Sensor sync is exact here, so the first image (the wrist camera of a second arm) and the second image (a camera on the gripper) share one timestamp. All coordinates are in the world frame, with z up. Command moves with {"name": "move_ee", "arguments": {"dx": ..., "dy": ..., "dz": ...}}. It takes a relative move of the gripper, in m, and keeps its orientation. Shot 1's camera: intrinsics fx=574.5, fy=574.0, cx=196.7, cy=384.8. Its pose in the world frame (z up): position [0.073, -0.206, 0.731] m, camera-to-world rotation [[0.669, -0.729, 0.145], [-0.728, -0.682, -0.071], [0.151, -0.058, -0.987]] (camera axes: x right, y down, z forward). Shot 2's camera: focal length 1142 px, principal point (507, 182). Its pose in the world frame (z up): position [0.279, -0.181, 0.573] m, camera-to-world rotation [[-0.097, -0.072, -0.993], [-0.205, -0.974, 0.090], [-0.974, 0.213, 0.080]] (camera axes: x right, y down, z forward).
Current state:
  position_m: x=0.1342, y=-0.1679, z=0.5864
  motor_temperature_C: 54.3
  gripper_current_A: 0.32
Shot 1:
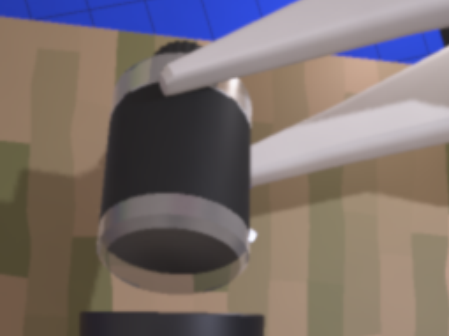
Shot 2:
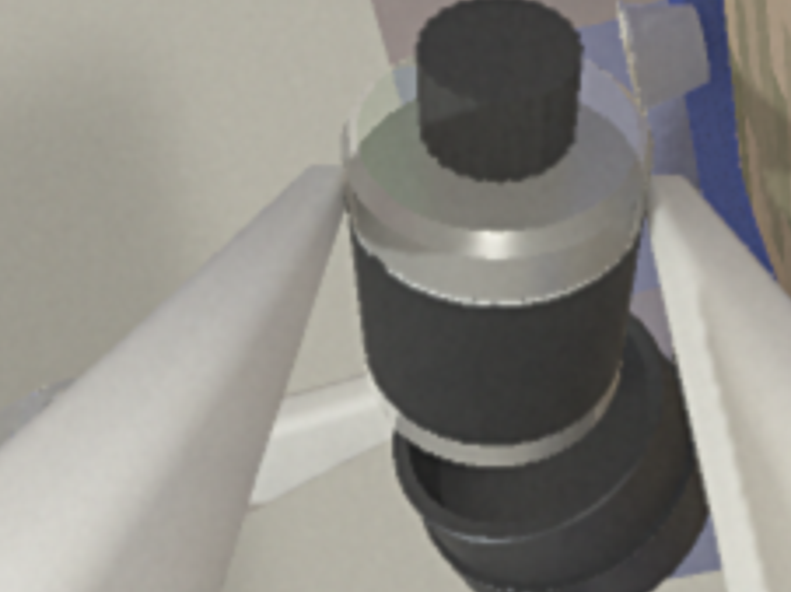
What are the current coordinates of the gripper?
x=0.1342, y=-0.1679, z=0.5864
